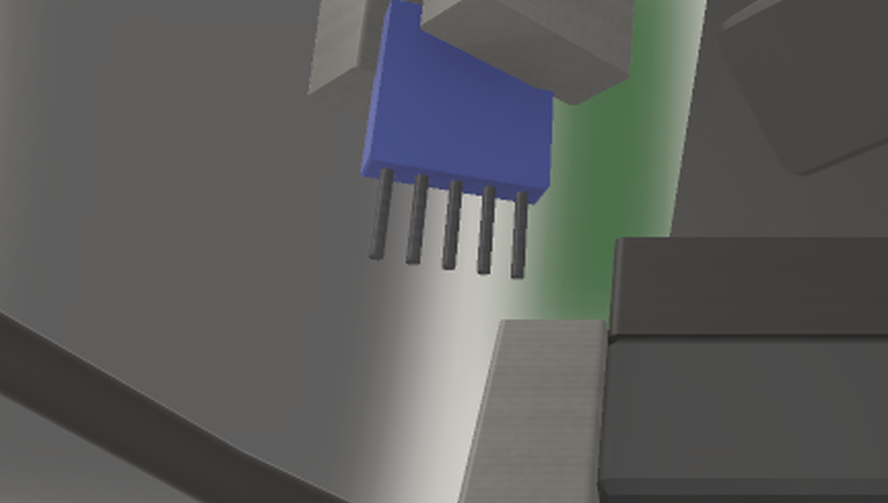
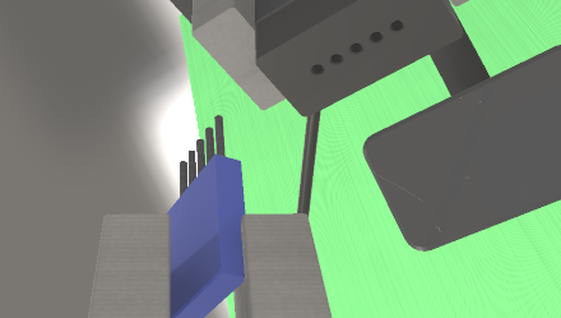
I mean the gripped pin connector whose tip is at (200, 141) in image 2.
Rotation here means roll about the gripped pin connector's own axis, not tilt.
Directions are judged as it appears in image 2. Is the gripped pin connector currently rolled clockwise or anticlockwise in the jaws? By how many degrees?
24° clockwise
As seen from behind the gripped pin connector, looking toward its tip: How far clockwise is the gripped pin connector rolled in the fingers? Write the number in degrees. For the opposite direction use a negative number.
24
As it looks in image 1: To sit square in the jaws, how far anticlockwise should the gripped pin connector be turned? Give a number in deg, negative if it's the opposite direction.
-24
